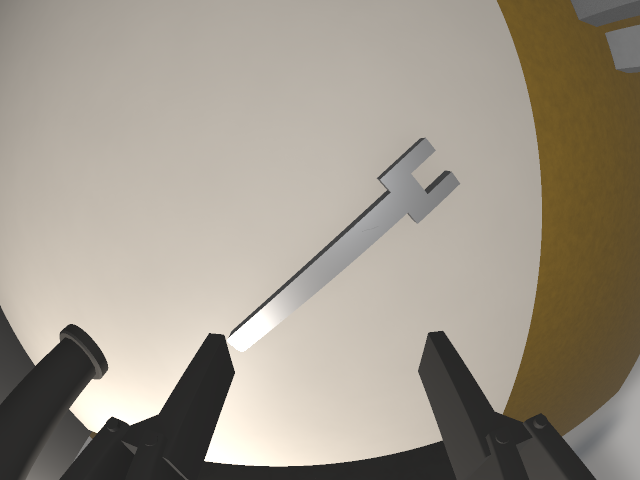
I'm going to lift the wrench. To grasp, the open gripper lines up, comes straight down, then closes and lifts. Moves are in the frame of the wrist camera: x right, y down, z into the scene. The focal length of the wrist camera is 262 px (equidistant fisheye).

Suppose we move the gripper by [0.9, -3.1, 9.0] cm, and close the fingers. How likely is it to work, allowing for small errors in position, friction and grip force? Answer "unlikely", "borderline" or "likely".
borderline
